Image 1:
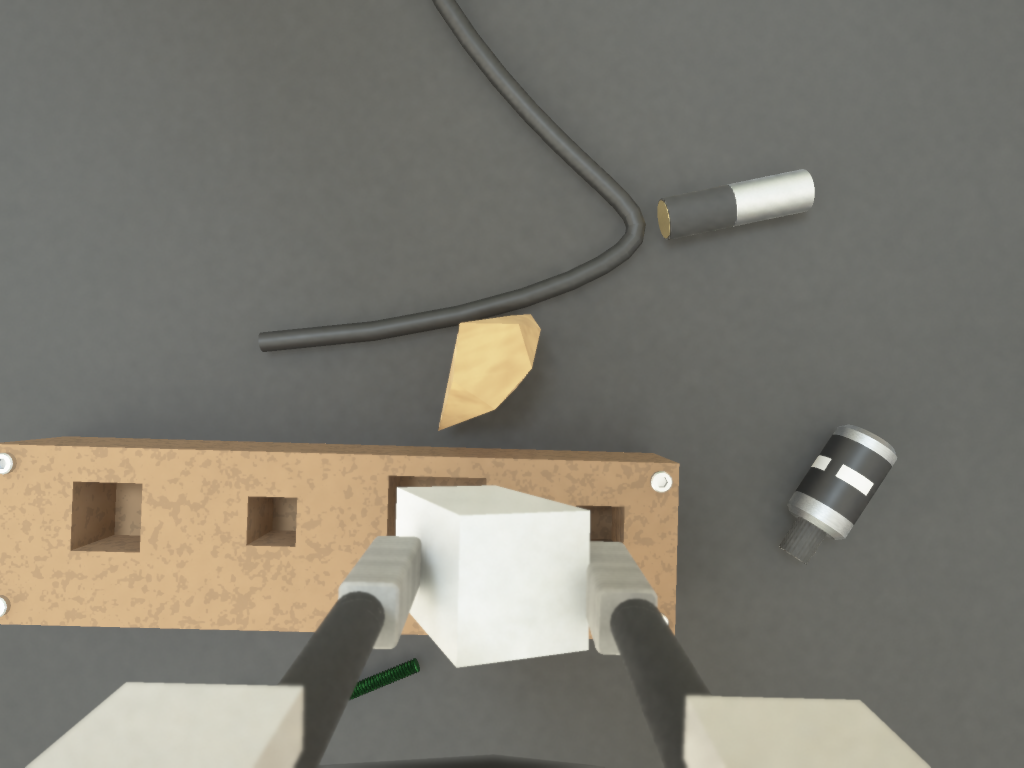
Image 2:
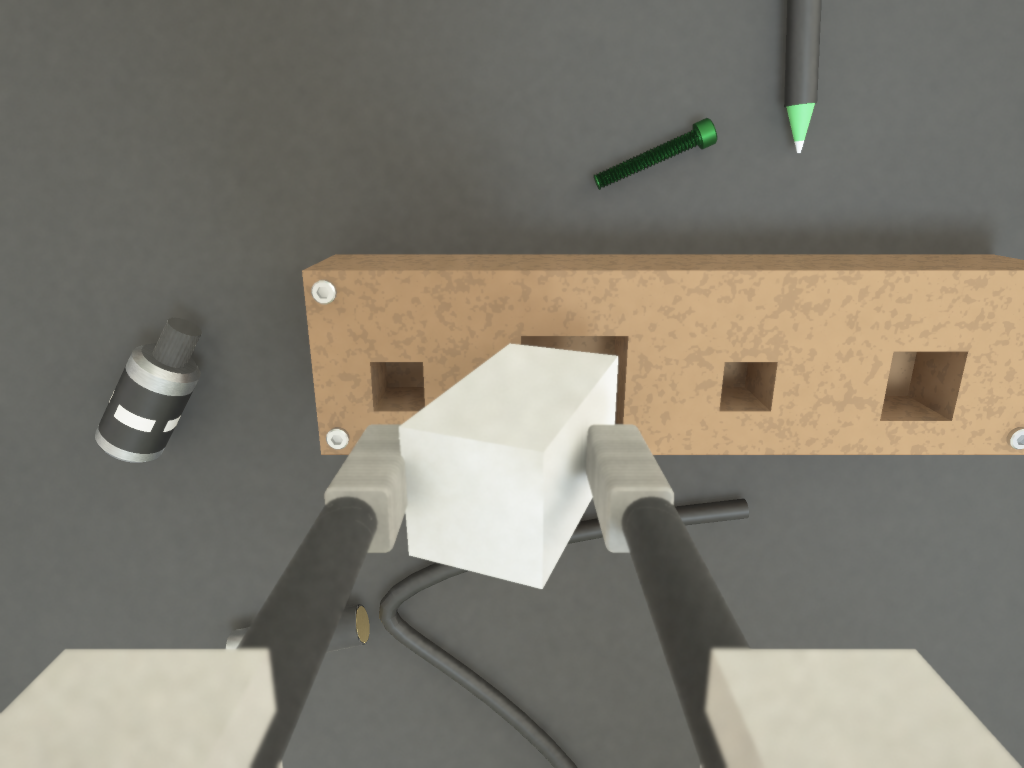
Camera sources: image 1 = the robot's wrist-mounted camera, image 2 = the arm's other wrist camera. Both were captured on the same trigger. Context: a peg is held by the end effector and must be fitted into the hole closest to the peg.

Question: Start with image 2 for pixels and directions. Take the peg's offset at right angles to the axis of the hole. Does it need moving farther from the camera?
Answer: Yes.
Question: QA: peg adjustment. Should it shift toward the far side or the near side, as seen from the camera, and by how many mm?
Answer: Far side, 1.6 mm
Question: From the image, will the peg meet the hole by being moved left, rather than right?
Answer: No
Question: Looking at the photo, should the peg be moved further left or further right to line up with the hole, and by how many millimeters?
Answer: Further right, 4.0 mm
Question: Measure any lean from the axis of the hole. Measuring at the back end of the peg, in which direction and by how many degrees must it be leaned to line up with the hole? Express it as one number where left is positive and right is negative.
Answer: -22°
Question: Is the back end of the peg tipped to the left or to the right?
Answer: left
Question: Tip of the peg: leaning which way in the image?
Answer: Right
